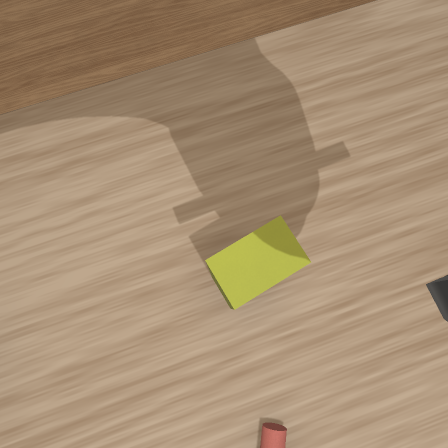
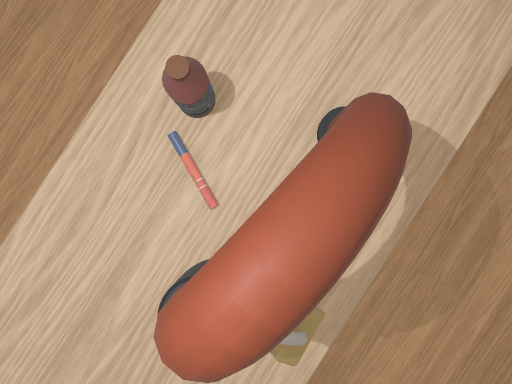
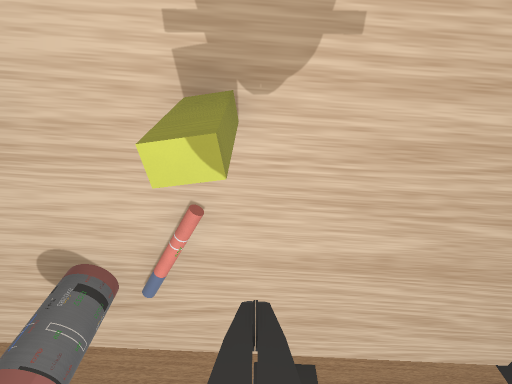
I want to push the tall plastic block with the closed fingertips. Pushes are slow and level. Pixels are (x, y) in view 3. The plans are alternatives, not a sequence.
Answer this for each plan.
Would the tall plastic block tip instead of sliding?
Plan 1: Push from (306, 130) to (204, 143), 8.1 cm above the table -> Yes.
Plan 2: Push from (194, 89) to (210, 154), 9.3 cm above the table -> Yes.
